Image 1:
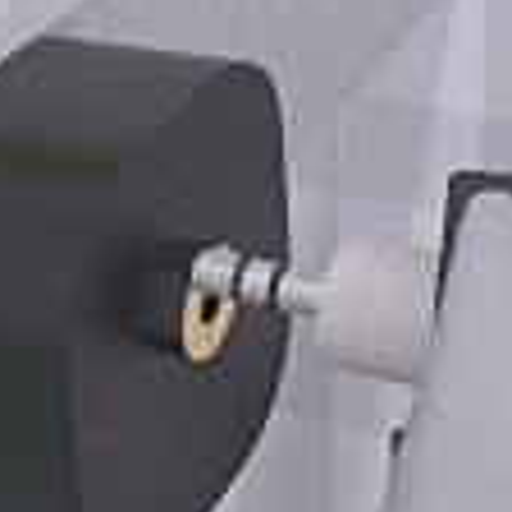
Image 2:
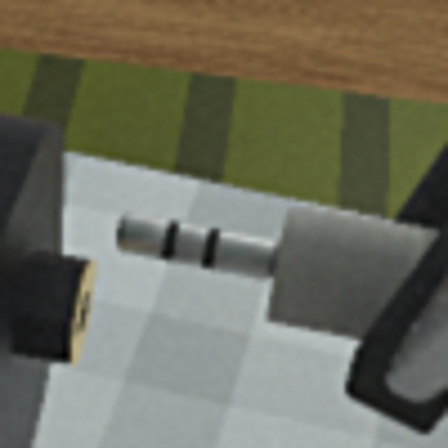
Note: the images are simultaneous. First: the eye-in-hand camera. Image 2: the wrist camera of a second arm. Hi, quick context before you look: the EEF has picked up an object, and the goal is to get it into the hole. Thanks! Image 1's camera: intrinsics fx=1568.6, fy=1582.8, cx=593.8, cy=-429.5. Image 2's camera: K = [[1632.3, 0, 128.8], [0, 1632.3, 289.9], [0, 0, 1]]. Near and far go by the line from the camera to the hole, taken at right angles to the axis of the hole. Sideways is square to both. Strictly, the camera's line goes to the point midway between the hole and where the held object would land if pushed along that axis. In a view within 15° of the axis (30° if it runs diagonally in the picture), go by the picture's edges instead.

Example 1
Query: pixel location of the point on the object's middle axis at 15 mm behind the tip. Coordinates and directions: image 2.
(290, 264)
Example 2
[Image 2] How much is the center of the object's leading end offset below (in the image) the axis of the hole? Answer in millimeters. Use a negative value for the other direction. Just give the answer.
-7.4
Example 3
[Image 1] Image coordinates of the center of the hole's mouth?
(211, 302)
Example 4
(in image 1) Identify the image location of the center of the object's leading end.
(197, 269)
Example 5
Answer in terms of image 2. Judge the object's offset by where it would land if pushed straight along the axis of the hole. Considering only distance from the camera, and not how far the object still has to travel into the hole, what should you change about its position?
Move it closer to the camera
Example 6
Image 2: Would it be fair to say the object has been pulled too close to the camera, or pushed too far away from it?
pushed
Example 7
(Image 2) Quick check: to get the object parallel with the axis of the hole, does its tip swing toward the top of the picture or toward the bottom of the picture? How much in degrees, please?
1° down
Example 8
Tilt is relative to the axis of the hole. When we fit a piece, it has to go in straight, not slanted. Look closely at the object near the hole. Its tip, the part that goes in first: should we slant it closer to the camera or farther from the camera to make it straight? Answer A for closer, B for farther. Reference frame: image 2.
A
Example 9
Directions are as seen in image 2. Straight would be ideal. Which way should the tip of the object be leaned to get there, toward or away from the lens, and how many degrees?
Toward the lens, 2°
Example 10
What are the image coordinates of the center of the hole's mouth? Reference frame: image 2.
(83, 312)
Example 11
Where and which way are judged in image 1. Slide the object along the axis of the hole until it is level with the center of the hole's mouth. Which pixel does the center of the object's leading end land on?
(181, 266)
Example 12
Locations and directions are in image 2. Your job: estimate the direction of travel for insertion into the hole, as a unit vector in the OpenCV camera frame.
[-0.98, -0.17, 0.10]
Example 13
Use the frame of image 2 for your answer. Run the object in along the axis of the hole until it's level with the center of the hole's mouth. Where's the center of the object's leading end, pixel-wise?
(101, 227)
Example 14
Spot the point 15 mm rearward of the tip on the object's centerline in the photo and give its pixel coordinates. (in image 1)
(353, 302)
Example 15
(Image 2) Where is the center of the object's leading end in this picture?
(118, 230)
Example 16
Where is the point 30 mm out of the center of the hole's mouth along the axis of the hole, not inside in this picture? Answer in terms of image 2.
(434, 375)
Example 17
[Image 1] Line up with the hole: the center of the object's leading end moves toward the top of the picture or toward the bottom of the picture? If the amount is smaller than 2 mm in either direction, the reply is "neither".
down
